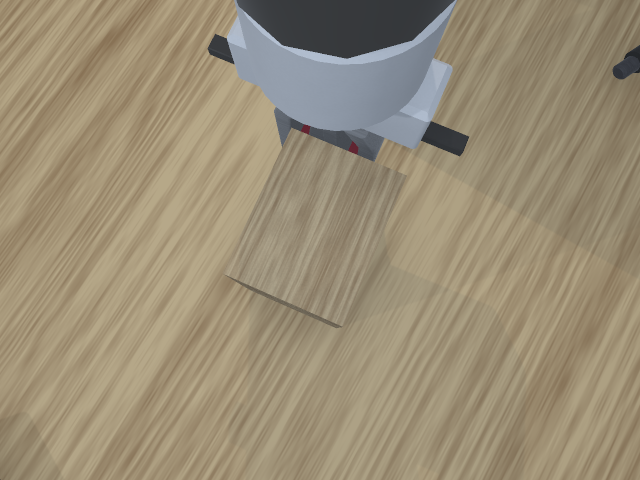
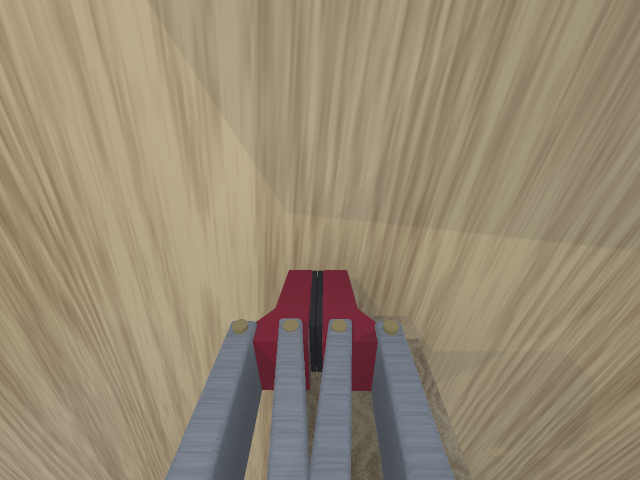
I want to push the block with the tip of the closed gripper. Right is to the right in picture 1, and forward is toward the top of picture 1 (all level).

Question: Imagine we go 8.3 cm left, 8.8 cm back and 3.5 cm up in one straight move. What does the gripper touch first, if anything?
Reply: The block
